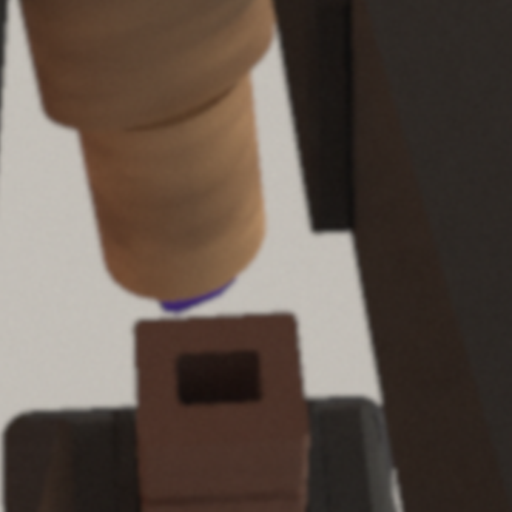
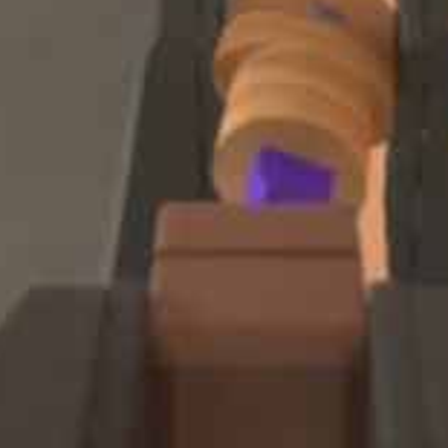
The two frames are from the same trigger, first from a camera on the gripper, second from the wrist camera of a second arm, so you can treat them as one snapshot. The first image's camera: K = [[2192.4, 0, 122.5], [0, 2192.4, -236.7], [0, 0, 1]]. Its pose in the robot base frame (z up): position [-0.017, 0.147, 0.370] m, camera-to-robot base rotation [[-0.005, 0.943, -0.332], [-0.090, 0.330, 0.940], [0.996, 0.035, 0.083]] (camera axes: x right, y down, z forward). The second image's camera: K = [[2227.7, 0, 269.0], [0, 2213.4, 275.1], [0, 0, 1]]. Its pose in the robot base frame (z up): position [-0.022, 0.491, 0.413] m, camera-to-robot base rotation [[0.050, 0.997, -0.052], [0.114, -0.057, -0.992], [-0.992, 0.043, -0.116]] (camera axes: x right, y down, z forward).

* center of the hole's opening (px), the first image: [219, 377]
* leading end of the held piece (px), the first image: [192, 292]
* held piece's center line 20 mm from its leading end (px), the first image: [171, 149]
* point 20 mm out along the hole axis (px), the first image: [217, 247]
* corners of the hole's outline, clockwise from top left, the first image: [174, 353], [259, 349], [264, 402], [177, 406]
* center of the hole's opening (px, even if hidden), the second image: [258, 278]
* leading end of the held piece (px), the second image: [284, 213]
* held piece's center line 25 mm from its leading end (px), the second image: [300, 116]
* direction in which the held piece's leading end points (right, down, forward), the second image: [-0.06, 0.37, -0.93]
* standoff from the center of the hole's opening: 14 mm
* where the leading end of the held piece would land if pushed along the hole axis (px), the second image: [286, 278]
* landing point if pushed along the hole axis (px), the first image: [195, 379]
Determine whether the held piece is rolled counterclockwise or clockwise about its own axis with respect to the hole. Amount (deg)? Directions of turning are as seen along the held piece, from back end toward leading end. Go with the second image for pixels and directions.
21° counterclockwise
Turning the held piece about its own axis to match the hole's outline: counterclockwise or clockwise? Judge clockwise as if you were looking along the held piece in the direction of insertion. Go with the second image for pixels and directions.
clockwise
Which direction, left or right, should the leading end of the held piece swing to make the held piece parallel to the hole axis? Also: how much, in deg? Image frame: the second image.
4° right
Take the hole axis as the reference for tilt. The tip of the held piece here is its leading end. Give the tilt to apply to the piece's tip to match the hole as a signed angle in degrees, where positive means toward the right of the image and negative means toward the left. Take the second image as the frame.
+4°
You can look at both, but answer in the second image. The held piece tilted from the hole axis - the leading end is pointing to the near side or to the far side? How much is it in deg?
0°
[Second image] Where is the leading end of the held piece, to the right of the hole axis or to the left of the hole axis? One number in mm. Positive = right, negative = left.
+2
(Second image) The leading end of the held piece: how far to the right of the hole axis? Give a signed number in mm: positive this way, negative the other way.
+2
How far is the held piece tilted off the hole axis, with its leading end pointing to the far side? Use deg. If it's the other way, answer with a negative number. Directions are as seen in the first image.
0
